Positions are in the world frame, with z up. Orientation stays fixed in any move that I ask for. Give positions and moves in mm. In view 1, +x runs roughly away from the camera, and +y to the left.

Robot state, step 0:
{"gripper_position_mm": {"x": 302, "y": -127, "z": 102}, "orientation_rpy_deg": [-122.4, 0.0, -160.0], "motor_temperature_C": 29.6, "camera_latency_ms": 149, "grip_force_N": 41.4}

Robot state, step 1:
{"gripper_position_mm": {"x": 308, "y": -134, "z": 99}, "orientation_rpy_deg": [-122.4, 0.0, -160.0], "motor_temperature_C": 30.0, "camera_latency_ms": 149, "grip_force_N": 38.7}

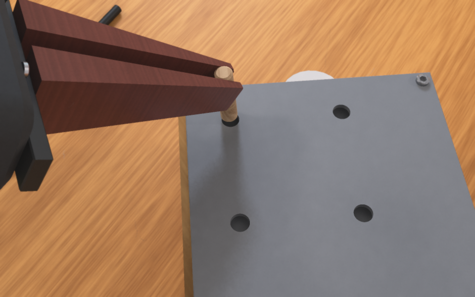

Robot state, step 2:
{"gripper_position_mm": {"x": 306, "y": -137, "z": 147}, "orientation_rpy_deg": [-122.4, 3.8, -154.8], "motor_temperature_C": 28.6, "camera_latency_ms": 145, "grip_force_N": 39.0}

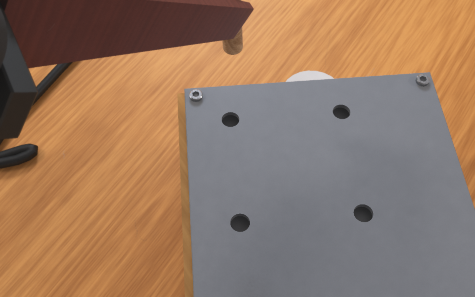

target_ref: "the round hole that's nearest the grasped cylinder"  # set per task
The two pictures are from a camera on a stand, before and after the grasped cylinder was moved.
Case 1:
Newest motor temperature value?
28.6 C
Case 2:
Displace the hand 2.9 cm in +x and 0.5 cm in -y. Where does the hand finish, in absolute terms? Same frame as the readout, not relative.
{"x": 335, "y": -142, "z": 147}
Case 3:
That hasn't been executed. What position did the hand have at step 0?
{"x": 302, "y": -127, "z": 102}
